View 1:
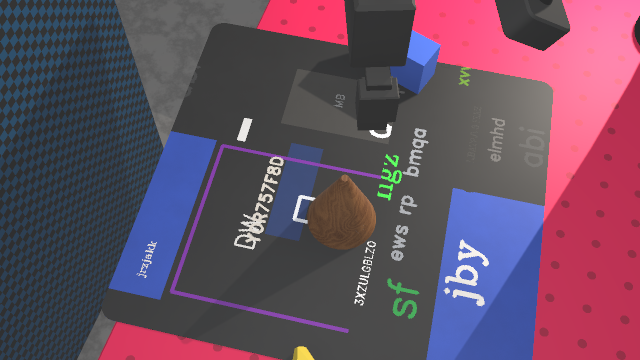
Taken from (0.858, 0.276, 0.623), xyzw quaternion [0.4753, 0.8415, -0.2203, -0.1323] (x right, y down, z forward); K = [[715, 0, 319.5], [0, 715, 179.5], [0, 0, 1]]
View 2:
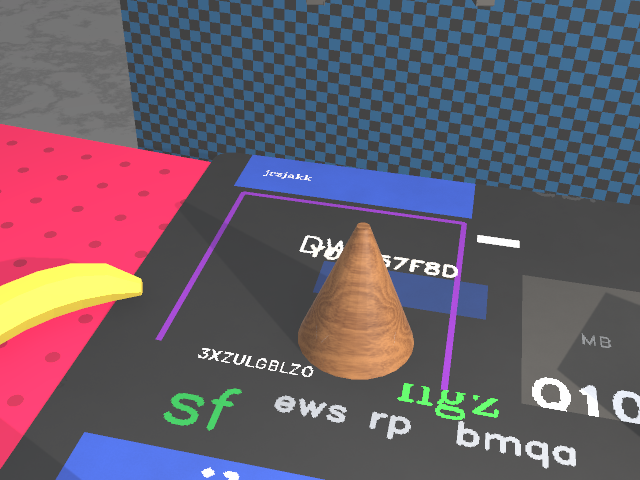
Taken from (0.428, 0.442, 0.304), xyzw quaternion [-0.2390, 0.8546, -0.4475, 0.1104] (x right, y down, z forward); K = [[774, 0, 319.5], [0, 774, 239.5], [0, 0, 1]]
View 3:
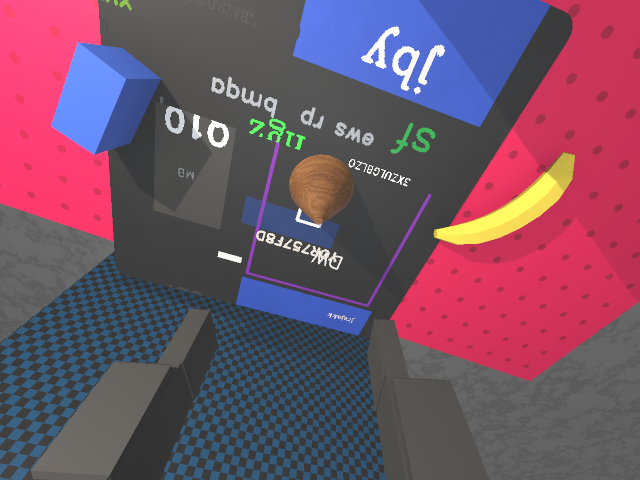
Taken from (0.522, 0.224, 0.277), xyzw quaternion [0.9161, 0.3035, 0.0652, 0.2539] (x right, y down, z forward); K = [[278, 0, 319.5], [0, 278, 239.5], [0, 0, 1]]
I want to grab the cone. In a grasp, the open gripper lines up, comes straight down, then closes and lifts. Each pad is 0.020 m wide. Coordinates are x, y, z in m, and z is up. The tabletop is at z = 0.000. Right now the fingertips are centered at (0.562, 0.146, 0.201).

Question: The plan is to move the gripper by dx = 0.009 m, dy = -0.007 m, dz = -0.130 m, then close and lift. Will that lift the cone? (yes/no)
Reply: yes

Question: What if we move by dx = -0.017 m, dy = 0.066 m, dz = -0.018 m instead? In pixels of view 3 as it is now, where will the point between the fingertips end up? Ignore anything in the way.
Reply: (365, 159)

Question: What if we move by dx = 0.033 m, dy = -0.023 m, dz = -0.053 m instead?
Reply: (325, 308)

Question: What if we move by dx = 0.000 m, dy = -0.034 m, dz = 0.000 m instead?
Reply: (250, 374)

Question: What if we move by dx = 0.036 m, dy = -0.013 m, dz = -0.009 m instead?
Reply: (342, 365)

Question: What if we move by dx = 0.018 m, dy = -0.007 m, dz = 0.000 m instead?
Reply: (317, 359)

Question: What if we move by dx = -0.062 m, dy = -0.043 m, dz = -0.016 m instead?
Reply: (129, 297)

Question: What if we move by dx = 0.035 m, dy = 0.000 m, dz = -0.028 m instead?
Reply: (355, 318)

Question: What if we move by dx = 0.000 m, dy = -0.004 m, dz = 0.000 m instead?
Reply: (286, 338)
